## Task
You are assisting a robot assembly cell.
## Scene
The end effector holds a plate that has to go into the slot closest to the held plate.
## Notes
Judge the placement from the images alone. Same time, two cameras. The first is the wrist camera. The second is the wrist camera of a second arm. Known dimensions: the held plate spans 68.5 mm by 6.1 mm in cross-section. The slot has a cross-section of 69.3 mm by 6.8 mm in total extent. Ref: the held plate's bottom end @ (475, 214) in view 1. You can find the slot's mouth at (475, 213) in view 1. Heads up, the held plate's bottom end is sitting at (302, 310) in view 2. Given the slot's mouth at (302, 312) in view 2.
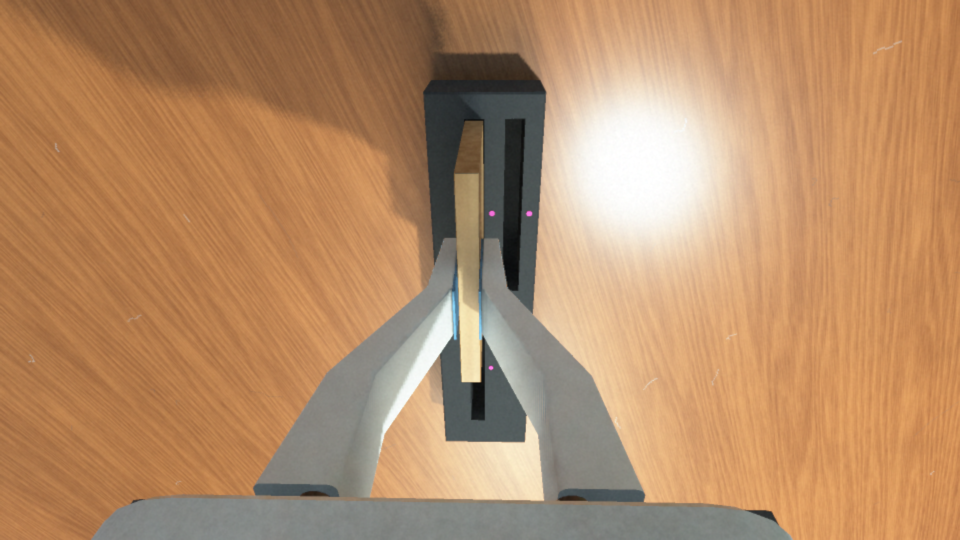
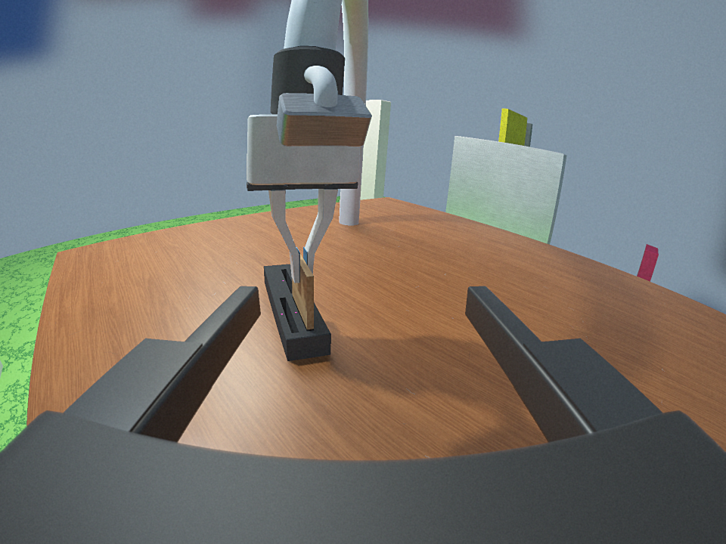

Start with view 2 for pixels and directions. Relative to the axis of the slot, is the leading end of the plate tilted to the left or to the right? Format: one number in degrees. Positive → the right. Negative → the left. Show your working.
Leading end at (302, 310)
50 mm back along its center line: (301, 263)
If it were straight, that would be at (301, 263)
The difference has a component of 0.0 px to the right
At about 1.09 px/mm, that's 0.0 / 1.09 = 0.0 mm
Its back end leans asin(0.0 / 50) = 0° that way
Answer: 0

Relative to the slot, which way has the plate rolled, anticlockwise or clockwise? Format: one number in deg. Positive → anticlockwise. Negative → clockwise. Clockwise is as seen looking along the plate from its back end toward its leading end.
0
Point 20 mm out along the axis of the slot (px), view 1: (473, 237)
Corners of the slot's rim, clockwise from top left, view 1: (464, 118), (484, 118), (484, 290), (468, 290)
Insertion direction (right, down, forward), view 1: [0.02, -0.51, 0.86]
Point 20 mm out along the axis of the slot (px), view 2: (301, 293)
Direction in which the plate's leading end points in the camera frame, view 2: [-0.07, 0.92, 0.39]
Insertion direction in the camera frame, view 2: [-0.07, 0.92, 0.39]
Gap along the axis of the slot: 1.4 mm
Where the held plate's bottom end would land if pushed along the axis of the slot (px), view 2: (302, 312)
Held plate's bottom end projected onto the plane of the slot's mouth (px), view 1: (475, 212)
